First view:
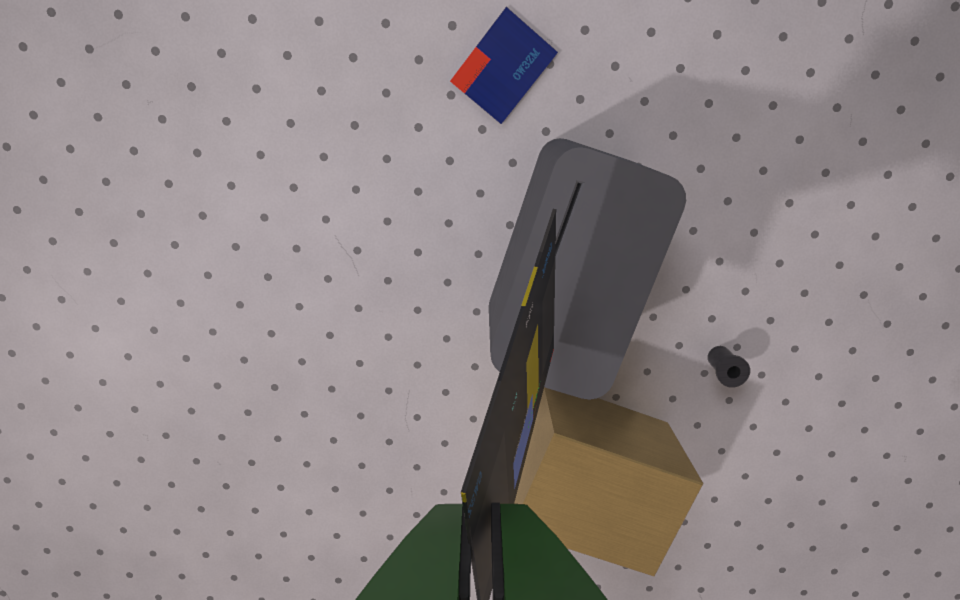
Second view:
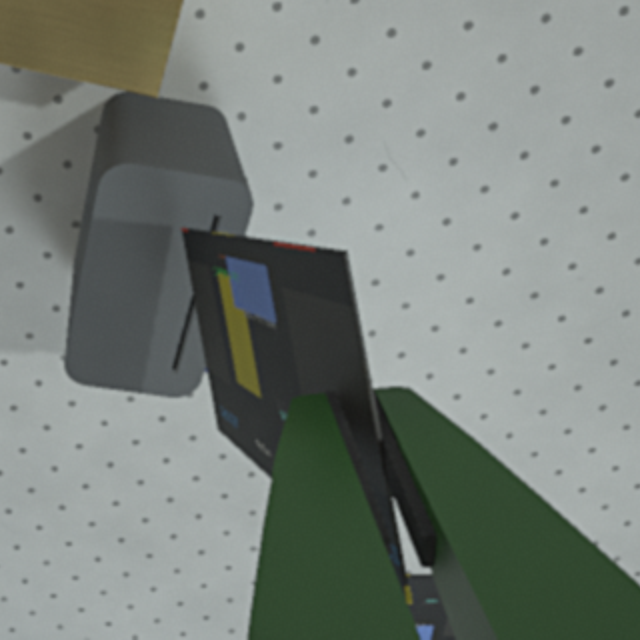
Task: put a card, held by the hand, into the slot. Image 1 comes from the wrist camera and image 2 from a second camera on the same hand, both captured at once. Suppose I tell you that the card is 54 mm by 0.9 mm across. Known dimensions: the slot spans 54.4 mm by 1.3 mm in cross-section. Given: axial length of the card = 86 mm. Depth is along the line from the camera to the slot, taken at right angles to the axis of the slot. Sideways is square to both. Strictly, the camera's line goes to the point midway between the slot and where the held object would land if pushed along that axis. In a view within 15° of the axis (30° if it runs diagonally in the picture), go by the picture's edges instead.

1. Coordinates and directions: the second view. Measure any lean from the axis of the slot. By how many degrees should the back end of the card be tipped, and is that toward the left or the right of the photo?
16.2°, toward the left.
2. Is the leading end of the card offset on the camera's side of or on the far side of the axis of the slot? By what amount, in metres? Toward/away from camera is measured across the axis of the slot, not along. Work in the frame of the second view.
0.002 m to the camera's side
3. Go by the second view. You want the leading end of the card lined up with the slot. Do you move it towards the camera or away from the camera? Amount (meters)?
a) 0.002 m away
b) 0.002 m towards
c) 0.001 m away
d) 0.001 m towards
a
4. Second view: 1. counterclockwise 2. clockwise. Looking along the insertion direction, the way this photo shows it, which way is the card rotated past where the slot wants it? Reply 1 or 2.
1
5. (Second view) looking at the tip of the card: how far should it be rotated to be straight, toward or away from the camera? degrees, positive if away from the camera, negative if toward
-26.6°
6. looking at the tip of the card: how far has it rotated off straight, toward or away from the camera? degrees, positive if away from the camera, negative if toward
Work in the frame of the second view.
+26.6°
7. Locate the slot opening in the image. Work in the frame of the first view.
[549, 267]
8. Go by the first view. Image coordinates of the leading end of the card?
[553, 285]
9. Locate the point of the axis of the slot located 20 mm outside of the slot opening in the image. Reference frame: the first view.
[557, 284]
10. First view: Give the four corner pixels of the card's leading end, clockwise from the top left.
[552, 212], [556, 212], [554, 346], [551, 346]
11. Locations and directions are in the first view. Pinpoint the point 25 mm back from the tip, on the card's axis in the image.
[535, 347]
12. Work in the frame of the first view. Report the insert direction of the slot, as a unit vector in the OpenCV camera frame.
[0.00, -0.28, 0.96]
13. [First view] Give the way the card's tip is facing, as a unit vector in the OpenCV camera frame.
[0.26, -0.66, 0.70]
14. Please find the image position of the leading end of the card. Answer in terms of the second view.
[200, 328]
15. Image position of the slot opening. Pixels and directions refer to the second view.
[194, 298]
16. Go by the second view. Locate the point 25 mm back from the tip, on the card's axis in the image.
[234, 347]
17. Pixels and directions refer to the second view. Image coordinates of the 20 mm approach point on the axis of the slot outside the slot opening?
[201, 345]
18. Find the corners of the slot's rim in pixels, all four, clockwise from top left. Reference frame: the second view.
[213, 219], [218, 220], [176, 369], [172, 368]
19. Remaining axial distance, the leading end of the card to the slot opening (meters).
0.015 m
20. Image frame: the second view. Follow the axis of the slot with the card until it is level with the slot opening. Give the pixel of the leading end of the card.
[195, 293]
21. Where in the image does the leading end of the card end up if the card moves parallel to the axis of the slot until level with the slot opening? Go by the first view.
[548, 272]
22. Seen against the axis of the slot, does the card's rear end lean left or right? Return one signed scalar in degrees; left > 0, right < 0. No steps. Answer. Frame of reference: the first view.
24.4
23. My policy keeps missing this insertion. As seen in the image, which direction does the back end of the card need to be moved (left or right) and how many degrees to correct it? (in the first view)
Right, 24.4 degrees
